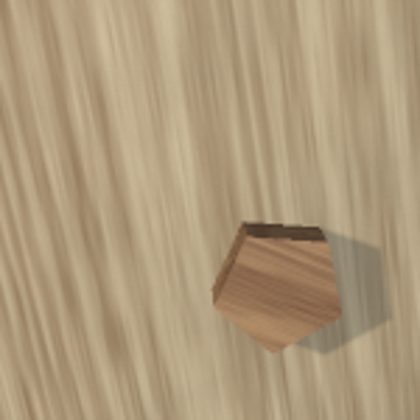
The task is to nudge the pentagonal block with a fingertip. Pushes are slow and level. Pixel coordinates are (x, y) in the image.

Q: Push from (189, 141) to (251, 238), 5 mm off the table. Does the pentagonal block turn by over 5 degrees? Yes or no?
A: No
